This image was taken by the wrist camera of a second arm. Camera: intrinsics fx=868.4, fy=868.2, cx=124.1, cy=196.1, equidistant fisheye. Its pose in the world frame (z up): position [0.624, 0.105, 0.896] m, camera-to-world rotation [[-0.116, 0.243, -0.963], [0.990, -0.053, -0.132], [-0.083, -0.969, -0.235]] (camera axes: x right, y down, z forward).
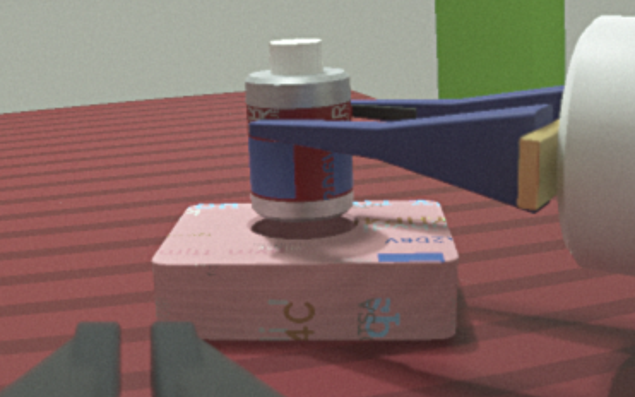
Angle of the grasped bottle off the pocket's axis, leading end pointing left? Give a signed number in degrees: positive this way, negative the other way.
0.1
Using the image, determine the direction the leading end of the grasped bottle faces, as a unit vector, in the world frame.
[0.00, 0.00, -1.00]
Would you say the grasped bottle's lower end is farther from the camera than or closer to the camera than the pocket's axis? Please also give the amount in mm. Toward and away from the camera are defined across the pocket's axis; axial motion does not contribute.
Unclear from this view: somewhere between 9.0 mm closer and 2.0 mm farther. A closer look or another angle would help.
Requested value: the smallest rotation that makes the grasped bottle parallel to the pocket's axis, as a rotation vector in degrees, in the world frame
[0, 0, 0]
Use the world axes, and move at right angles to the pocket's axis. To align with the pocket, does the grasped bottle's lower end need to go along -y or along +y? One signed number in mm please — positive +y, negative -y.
-0.2
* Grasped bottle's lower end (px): [302, 209]
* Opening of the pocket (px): [302, 222]
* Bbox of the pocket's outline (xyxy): [250, 209, 354, 238]
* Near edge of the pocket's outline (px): [303, 238]
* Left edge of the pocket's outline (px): [250, 224]
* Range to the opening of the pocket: 34.7 cm
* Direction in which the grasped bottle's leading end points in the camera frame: [0.08, 0.97, 0.23]
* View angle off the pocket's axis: 74.0°
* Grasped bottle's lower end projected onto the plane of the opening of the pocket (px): [303, 222]
